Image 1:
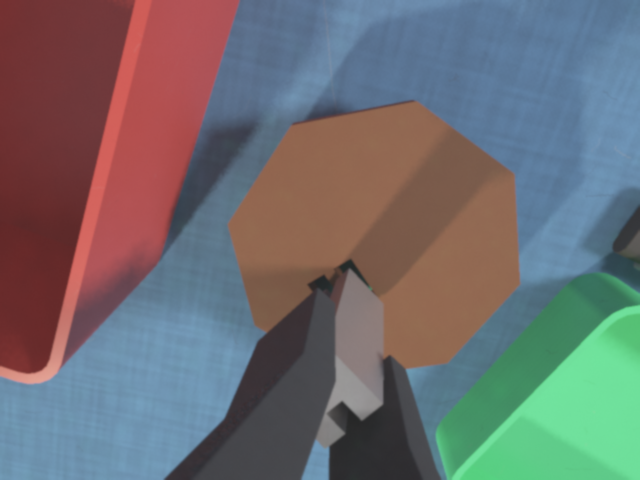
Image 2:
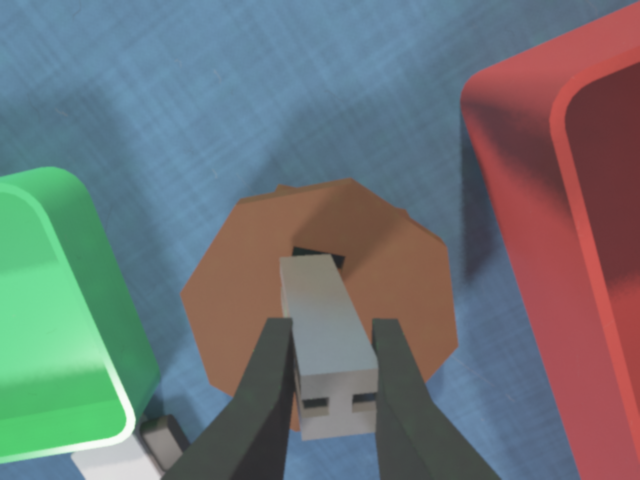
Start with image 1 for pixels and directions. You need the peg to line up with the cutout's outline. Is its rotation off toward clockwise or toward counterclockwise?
It's off toward counterclockwise.
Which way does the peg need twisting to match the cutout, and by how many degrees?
Clockwise, 12°
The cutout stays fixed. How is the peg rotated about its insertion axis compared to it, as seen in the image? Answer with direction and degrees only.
counterclockwise 12 degrees
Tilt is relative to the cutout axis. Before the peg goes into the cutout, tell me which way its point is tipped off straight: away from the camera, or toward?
Away
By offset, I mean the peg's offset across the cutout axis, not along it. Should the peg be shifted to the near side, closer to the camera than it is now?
Yes
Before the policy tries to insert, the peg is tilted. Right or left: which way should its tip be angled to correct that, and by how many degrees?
Left, 6 degrees
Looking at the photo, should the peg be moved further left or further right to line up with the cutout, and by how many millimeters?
Further left, 1.5 mm
